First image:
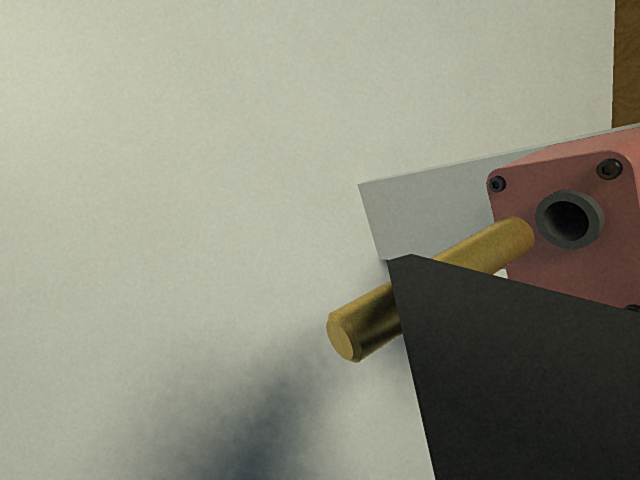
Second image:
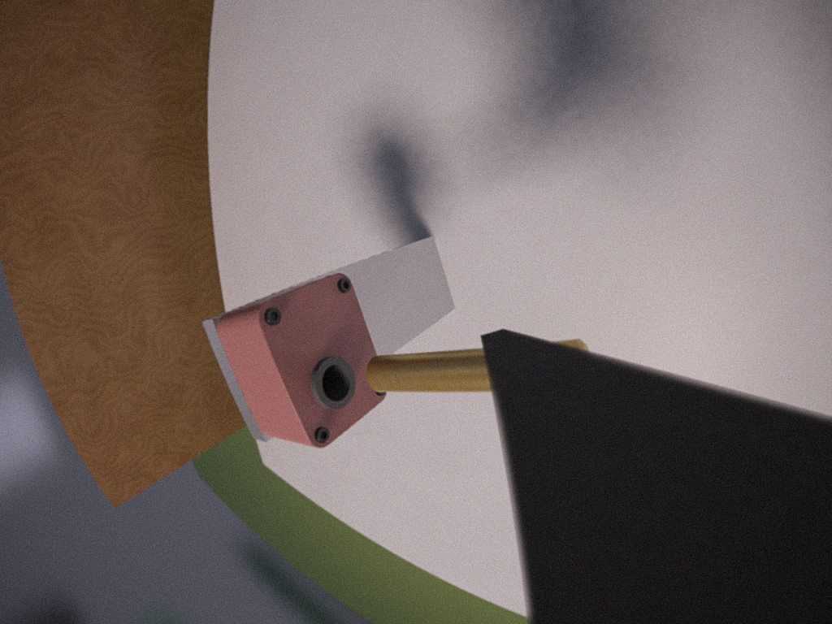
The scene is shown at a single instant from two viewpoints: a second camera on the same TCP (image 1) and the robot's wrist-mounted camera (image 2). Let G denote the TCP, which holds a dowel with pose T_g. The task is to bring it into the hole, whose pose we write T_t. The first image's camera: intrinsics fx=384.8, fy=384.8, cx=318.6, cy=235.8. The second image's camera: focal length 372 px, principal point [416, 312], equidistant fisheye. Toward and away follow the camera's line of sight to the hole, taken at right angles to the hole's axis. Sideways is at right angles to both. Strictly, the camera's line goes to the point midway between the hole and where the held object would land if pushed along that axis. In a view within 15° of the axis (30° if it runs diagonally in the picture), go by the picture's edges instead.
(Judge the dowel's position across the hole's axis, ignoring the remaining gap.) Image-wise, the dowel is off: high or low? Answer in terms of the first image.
High
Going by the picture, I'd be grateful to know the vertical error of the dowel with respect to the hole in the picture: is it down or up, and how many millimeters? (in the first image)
Up, 4.3 mm
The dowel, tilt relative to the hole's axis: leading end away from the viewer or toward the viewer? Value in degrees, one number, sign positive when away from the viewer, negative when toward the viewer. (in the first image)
1
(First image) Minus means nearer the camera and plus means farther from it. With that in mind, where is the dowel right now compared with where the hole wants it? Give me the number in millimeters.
+6.9 mm
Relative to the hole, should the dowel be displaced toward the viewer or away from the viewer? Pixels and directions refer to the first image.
Toward the viewer
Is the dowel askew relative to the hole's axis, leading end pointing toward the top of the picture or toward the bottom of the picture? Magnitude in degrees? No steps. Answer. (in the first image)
0°
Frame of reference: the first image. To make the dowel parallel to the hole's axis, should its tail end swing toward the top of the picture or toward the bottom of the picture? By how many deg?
0°
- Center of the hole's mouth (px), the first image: [565, 221]
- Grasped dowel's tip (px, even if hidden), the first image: [516, 233]
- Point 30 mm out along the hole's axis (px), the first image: [508, 256]
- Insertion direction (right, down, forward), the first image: [0.82, -0.34, 0.46]
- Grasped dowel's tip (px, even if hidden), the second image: [376, 373]
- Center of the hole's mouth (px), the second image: [336, 382]
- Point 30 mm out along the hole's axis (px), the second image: [400, 383]
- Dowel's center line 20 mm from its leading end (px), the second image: [421, 372]
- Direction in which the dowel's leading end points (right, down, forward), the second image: [-0.78, 0.12, 0.61]
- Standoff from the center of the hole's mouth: 12.7 mm
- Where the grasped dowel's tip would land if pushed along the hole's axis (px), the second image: [351, 374]
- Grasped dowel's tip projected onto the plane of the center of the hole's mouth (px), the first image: [539, 220]
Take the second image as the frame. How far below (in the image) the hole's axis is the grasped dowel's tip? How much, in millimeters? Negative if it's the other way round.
-3.2
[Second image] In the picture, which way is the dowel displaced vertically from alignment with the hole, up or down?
Up
